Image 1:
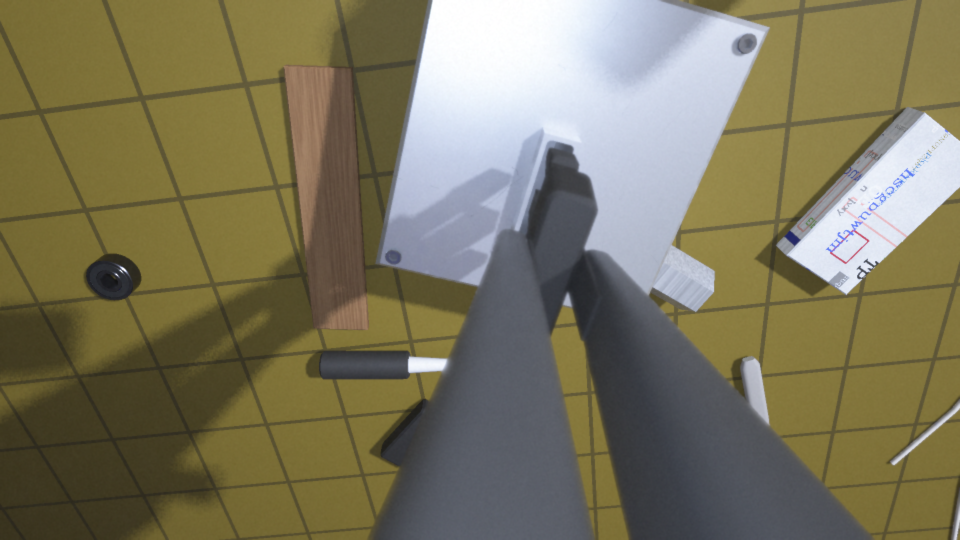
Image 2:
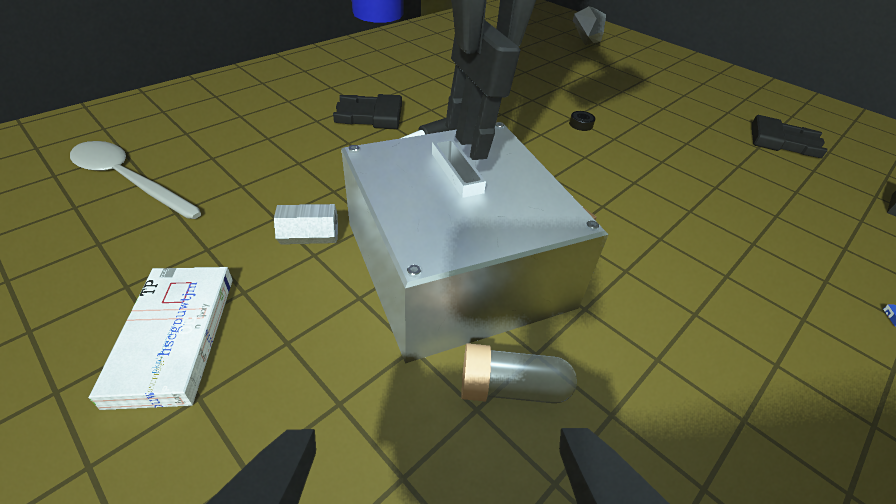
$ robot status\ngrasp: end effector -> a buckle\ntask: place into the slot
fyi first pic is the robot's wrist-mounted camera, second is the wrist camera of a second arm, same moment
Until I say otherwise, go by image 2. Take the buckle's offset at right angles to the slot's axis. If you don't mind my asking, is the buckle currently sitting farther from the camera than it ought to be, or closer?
closer
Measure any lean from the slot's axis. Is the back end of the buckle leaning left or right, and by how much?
Right, 5°
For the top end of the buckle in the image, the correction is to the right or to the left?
left
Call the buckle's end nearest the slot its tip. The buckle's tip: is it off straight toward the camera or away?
Toward, by 2°.
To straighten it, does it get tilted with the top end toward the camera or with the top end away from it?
Top toward
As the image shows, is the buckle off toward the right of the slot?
Yes
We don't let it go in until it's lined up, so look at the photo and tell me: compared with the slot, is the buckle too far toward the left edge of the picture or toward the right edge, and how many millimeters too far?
Toward the right edge, 2.7 mm
